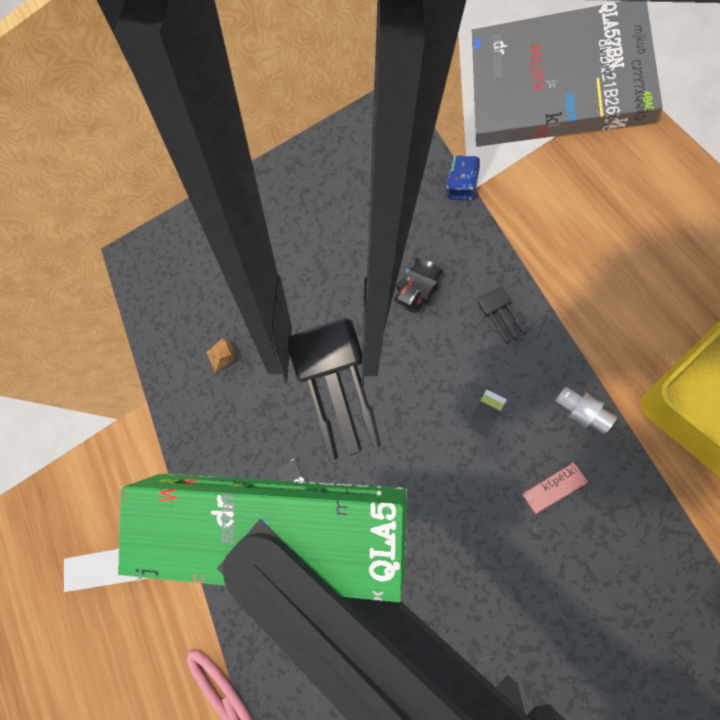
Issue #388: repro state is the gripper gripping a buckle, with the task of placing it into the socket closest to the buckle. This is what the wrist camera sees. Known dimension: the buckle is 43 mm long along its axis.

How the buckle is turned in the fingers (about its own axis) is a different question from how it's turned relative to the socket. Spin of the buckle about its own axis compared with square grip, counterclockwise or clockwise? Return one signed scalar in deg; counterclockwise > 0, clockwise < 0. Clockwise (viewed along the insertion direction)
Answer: -11
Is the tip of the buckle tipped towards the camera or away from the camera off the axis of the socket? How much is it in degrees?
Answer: 3° towards
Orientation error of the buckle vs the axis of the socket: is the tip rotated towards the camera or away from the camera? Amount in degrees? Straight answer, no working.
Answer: 3° towards
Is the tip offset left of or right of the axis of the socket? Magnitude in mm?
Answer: 1 mm right
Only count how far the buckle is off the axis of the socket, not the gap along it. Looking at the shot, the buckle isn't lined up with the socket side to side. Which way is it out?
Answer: Right
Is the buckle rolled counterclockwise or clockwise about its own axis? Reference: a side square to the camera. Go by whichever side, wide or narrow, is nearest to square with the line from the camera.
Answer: clockwise
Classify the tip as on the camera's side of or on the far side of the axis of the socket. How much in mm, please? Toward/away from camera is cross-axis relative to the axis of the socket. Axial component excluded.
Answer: 2 mm to the camera's side
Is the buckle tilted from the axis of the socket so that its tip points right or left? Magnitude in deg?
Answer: 18° right
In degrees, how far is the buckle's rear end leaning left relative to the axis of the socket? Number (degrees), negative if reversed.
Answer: 18
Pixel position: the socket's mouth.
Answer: (351, 491)
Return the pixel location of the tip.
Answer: (355, 453)
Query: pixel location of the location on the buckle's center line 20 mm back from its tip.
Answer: (338, 394)
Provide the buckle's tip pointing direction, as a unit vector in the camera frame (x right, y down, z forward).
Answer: [0.29, 0.95, -0.07]
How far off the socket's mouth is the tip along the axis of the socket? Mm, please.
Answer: 13 mm
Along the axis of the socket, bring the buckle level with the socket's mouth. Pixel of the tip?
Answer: (354, 493)
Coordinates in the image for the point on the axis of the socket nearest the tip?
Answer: (352, 452)
